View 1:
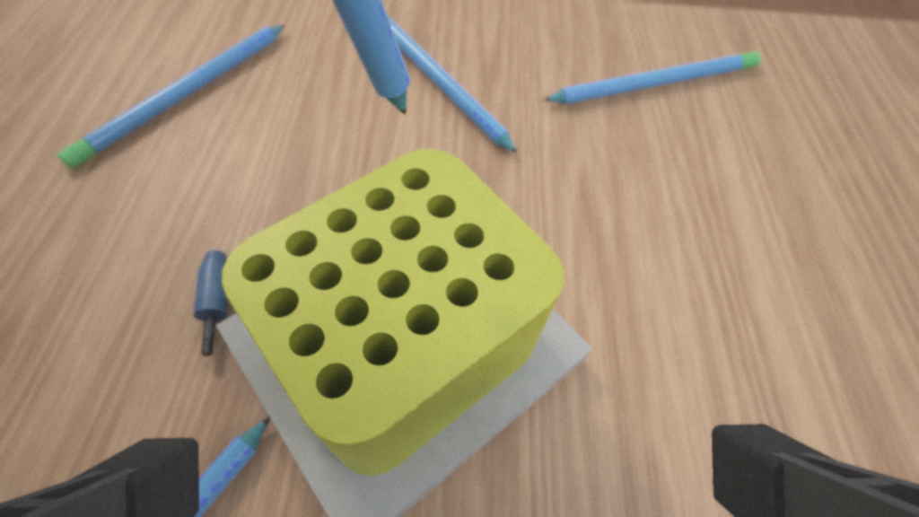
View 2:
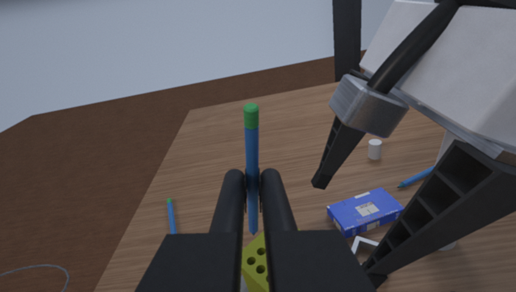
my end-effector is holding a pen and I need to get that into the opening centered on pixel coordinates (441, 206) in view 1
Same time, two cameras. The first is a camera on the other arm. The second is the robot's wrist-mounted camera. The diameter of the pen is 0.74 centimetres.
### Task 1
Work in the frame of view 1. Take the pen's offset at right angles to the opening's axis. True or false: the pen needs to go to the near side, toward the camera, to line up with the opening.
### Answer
True
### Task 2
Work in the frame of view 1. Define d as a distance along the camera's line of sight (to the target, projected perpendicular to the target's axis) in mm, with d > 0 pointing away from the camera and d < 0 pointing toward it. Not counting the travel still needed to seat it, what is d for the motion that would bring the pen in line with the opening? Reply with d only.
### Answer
-1.5
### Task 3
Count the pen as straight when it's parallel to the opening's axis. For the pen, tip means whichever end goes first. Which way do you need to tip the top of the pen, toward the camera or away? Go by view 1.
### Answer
away
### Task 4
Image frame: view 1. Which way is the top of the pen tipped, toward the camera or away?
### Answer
toward
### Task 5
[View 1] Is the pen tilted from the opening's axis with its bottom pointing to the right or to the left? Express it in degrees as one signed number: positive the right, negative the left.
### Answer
12.4
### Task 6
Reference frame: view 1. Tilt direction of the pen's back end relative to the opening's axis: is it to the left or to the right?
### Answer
left
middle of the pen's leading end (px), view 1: [404, 112]
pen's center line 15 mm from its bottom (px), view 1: [383, 62]
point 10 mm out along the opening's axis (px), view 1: [441, 181]
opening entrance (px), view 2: [261, 251]
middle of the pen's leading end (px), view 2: [253, 235]
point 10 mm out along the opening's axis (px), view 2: [259, 243]
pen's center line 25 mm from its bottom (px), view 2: [253, 217]
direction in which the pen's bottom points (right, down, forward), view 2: [0.00, 0.75, 0.67]
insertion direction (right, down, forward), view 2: [0.19, 0.84, 0.50]
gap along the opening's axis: 31.1 mm
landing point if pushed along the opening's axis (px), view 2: [260, 260]
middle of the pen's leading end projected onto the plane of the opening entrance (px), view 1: [410, 202]
